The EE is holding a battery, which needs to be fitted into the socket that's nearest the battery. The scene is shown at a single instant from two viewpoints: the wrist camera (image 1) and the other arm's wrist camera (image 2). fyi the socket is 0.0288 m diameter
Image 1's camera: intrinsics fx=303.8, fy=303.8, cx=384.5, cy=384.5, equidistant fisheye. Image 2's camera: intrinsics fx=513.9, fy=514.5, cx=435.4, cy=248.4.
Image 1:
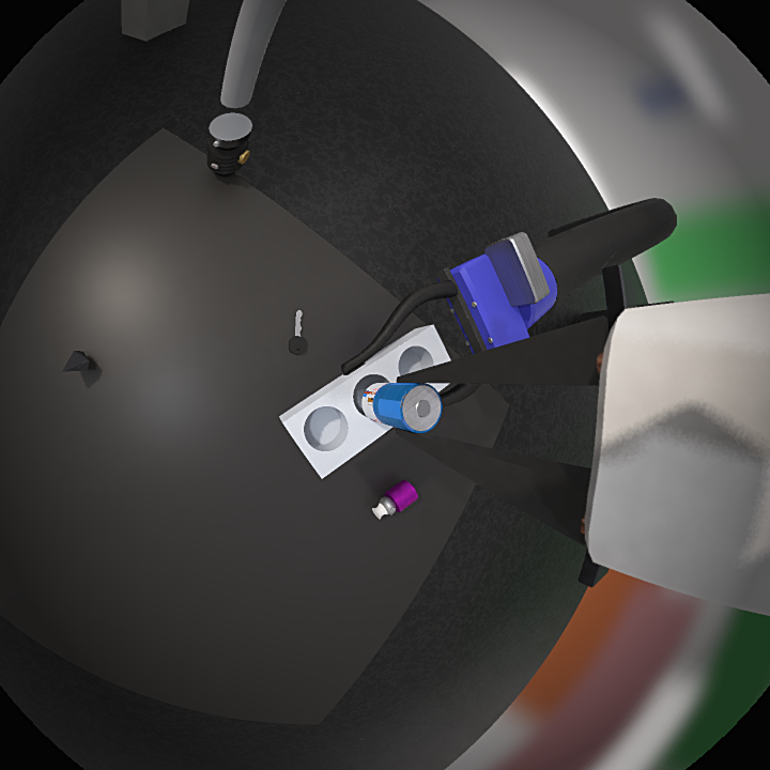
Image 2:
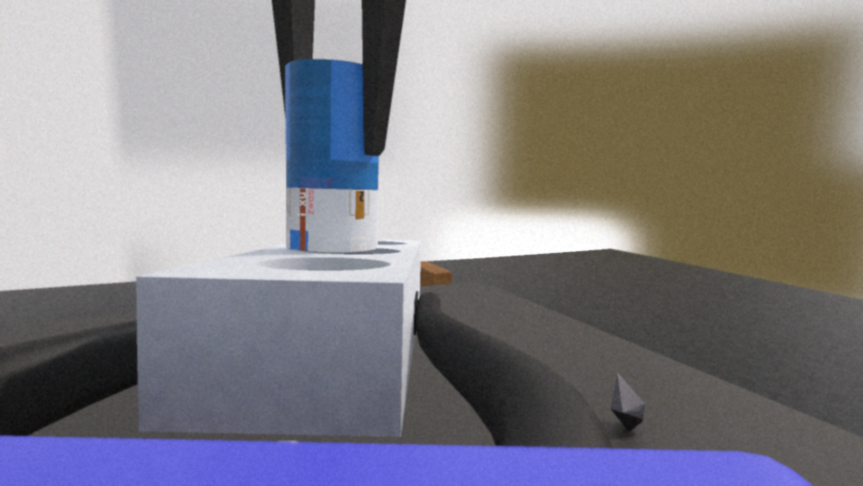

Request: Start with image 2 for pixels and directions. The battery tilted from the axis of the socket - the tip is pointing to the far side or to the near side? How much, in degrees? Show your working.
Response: If it were straight, the battery would be seen about 86° from end-on
It's seen about 83° from end-on
Its back end leans 86 - 83 = 3° to the near side, so its tip points to the far side
So: 3° to the far side
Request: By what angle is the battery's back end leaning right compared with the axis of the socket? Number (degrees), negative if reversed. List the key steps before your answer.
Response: Tip at x=332, y=247
50 mm back along its center line: x=333, y=69
If it were straight, that would be at x=334, y=71
The difference has a component of 0.2 px left
At about 3.63 px/mm, that's 0.2 / 3.63 = 0.1 mm
Its back end leans asin(0.1 / 50) = 0° that way
So: 0
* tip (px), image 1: x=379, y=402
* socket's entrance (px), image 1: x=374, y=396
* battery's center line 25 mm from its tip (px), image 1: x=398, y=405
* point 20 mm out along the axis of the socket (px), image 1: x=386, y=398
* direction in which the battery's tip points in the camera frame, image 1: [-0.45, -0.01, 0.89]
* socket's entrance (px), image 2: x=352, y=250
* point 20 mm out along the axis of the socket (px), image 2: x=353, y=181
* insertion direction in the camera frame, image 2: [-0.02, 1.00, 0.07]
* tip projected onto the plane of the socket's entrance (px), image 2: x=332, y=250
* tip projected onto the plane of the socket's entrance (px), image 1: x=379, y=402
